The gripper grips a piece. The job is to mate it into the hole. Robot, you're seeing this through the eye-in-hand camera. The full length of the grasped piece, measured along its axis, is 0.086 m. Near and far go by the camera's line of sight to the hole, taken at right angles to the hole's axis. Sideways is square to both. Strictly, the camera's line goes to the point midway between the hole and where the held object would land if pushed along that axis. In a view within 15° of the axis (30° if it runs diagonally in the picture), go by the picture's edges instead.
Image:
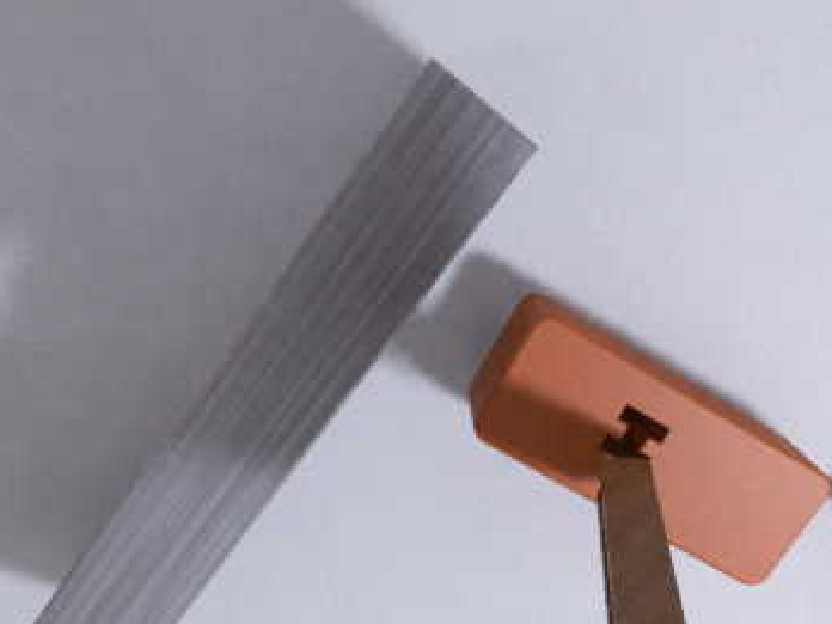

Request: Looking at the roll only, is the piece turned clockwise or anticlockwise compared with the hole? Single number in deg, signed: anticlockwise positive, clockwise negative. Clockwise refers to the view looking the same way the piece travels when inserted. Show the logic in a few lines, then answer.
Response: Across its leading end, its midline runs from (598, 480) to (647, 481)
Matched to the hole, that would run from (602, 468) to (643, 493)
So it's rolled about 30° anticlockwise
Final answer: 30

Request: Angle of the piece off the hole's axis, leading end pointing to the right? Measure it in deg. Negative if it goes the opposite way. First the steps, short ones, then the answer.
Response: Leading end at (622, 481)
50 mm back along its center line: (642, 610)
If it were straight, that would be at (686, 597)
The difference has a component of 44.7 px to the left
At about 6.94 px/mm, that's 44.7 / 6.94 = 6.4 mm
Its rear end leans asin(6.4 / 50) = 7° that way, so its leading end points to the right
Final answer: 7

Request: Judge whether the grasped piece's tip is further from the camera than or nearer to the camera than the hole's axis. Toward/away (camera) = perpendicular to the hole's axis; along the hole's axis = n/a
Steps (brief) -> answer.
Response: Leading end at (622, 481), hole at (634, 438)
Gap along the axis ≈ 7.4 mm
Pushed straight in, it lands at (615, 468)
Its miss has a component of 15.7 px further from the camera
Scale that way ≈ 4.8 px/mm
Offset = 15.7 / 4.8 = 3.3 mm
Final answer: further

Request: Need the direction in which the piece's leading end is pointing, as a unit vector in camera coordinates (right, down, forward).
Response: [0.09, -0.42, 0.90]

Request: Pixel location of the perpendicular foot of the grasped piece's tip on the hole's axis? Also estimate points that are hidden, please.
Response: (642, 451)
